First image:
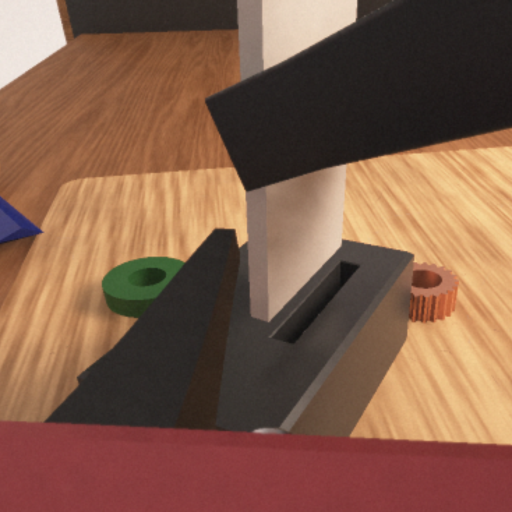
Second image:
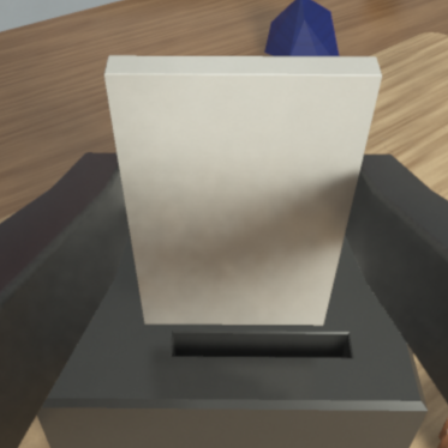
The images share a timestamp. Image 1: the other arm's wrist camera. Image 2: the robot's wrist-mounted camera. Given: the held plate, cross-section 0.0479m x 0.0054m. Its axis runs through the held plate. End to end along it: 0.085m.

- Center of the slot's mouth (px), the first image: (319,297)
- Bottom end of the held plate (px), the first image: (300,278)
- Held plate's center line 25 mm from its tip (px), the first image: (301,198)
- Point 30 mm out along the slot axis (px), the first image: (318,207)
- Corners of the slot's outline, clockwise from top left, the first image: (340,260), (359,264), (293,343), (270,336)
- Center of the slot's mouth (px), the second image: (261,344)
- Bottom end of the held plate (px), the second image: (233,315)
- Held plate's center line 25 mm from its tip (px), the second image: (235,262)
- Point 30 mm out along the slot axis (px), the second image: (267,279)
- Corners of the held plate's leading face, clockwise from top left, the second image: (146,306), (320,307), (323,325), (144,324)
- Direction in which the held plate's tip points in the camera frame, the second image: [0.00, 0.73, 0.69]
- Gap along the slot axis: 10.5 mm
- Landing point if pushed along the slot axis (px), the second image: (233,336)
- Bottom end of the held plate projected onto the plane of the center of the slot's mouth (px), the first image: (301,308)

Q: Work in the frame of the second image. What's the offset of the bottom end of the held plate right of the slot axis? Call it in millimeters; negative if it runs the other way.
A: -8.0

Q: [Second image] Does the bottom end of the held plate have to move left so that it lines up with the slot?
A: No

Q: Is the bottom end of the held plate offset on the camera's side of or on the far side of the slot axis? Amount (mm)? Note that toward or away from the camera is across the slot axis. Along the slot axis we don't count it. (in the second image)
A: Far side, 1.6 mm

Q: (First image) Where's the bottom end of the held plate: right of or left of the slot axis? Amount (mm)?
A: Left, 5.6 mm

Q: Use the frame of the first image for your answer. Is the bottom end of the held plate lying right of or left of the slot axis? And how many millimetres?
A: Left, 5.6 mm
